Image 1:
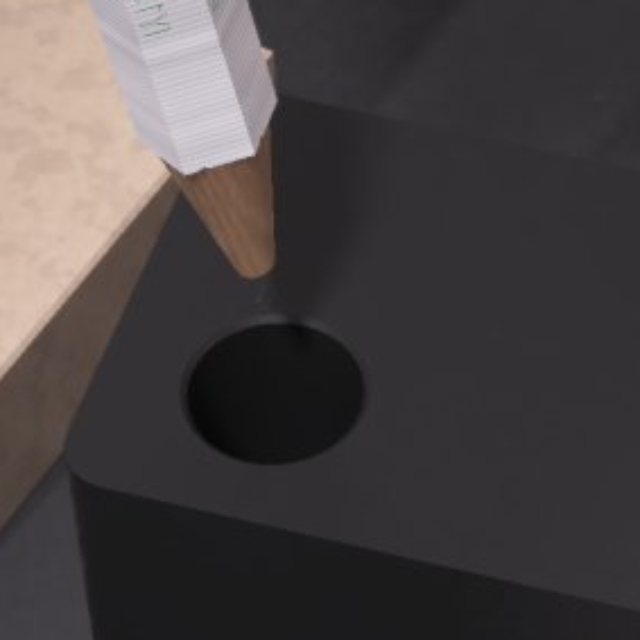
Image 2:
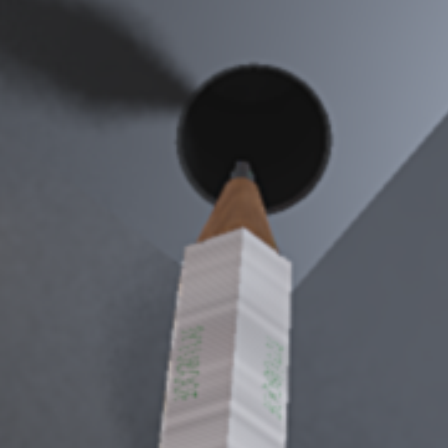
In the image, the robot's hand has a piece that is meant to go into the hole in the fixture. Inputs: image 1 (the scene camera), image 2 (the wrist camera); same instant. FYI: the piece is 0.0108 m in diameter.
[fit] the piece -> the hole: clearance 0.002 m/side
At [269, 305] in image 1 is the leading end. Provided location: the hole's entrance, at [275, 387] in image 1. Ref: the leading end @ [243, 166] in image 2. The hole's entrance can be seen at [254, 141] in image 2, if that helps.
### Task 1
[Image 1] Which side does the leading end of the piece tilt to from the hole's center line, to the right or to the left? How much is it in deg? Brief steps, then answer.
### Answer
Leading end at [269, 305]
30 mm back along its center line: [187, 57]
If it were straight, that would be at [252, 48]
The difference has a component of 65.6 px to the left
At about 13.6 px/mm, that's 65.6 / 13.6 = 4.8 mm
Its tail end leans asin(4.8 / 30) = 9° that way, so its leading end points to the right
Answer: 9° right

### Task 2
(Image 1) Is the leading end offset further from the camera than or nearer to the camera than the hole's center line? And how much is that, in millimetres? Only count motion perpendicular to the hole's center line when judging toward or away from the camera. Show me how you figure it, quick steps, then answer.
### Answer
Image 1: leading end at [269, 305], hole at [275, 387]
Image 2: leading end at [243, 166], hole at [254, 141]
Let g be the gap along the axis, d the offset away from image 1's camera, and s the offset to the right in image 1
s ≈ -0.1 mm
In image 1 it looks 6.7 mm out along the axis: 0.61 g + 0.79 d = 6.7
In image 2 it looks -1.2 mm across the axis (right is positive): -0.94 d + 0.35 s = -1.2
Solving: g = 9.4 mm, d = 1.2 mm
Answer: 1.2 mm further

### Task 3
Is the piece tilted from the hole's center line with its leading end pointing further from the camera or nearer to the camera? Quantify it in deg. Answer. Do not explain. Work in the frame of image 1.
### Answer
0°
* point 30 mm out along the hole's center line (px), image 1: [259, 145]
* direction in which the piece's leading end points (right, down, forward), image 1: [0.11, 0.68, 0.73]
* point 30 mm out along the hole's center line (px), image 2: [258, 239]
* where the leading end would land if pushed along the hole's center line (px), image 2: [242, 138]
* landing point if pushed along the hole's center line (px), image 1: [273, 376]
